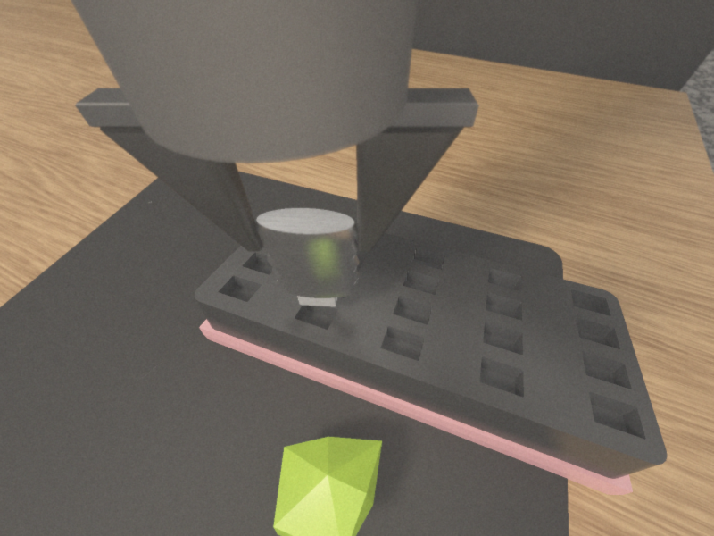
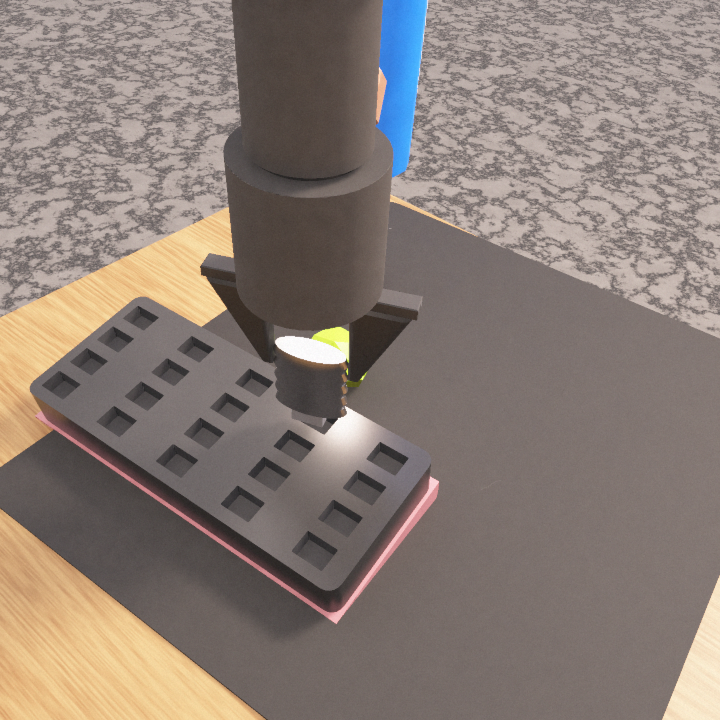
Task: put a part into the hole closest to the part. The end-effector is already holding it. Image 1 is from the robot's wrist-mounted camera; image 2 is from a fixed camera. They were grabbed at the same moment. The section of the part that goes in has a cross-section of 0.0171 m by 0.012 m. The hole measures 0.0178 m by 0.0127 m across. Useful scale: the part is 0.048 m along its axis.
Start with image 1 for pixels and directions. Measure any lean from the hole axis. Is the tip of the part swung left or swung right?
It's swung right.
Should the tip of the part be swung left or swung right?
It should be swung left.
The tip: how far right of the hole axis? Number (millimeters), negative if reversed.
3
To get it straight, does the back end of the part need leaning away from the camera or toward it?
Away from the camera
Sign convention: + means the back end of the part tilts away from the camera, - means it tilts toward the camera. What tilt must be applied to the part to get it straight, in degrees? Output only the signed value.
+4
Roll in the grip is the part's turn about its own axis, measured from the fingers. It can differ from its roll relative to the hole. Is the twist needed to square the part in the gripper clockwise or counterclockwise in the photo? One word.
counterclockwise
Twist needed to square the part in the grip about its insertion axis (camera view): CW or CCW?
CCW
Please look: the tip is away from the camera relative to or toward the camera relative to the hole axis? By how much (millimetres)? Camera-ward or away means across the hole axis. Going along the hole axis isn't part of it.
Away, 4 mm
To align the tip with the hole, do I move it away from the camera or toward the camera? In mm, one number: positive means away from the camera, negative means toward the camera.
-4
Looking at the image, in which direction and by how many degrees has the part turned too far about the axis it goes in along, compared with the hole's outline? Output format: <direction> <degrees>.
counterclockwise 16
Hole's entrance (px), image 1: (316, 313)
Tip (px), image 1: (319, 295)
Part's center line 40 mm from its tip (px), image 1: (308, 235)
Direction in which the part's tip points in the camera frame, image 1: [0.00, 0.64, 0.77]
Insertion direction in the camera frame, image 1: [-0.04, 0.71, 0.71]
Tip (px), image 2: (311, 415)
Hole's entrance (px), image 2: (318, 419)
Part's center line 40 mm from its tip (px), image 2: (310, 361)
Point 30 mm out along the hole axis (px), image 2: (313, 383)
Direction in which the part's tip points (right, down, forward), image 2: [-0.04, 0.70, 0.71]
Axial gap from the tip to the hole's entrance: 9 mm
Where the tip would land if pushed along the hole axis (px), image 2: (312, 424)
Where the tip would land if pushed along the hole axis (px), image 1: (320, 306)
